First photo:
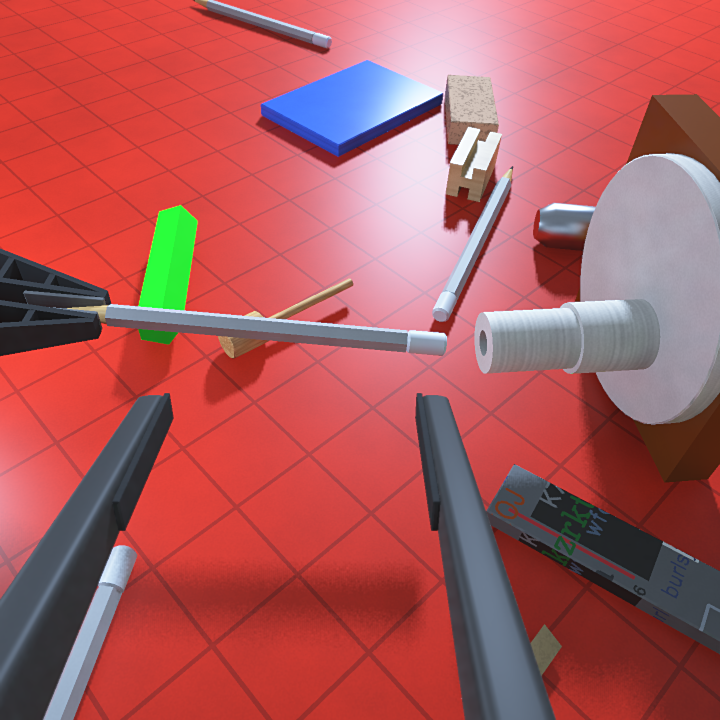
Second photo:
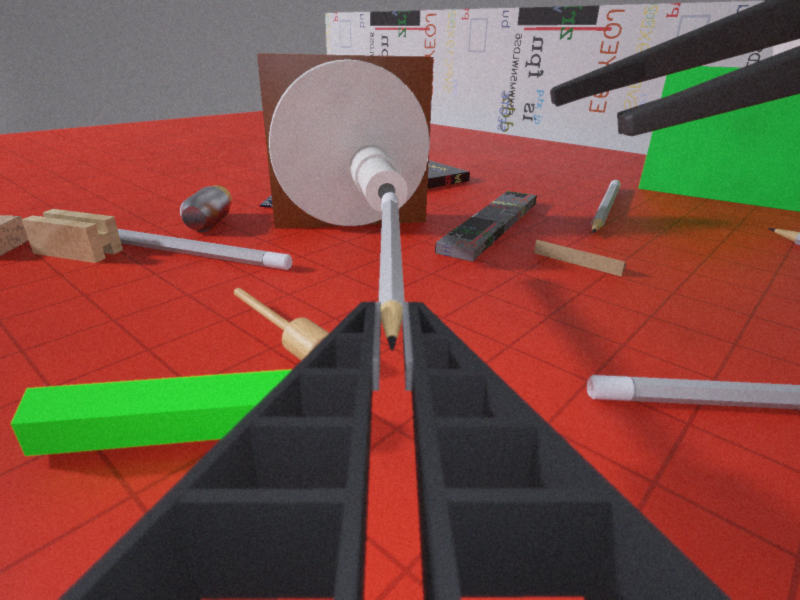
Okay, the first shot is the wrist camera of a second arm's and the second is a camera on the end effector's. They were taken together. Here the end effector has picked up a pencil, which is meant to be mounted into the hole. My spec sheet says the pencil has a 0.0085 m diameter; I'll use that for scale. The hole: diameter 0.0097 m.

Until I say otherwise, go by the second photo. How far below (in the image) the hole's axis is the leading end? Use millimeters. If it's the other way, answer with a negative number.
0
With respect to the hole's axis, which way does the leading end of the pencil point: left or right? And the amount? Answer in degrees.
right, 9.8 degrees
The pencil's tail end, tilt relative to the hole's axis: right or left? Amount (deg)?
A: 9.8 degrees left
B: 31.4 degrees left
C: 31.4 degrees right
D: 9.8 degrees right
A
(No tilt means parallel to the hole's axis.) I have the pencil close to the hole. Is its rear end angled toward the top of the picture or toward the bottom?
Top
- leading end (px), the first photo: (445, 344)
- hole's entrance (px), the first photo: (483, 343)
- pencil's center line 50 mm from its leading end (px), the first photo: (311, 332)
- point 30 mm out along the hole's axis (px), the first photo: (403, 347)
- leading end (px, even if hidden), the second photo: (390, 200)
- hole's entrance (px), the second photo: (386, 191)
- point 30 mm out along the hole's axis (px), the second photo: (397, 208)
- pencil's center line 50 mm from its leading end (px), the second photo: (390, 230)
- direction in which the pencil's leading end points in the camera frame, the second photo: [-0.02, -0.45, 0.90]
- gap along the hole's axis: 14 mm
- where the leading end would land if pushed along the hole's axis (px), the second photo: (385, 192)
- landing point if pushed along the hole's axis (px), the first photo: (482, 342)
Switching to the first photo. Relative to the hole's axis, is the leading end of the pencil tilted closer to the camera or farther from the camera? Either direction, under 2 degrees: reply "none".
closer
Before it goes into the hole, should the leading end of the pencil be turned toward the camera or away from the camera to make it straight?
away
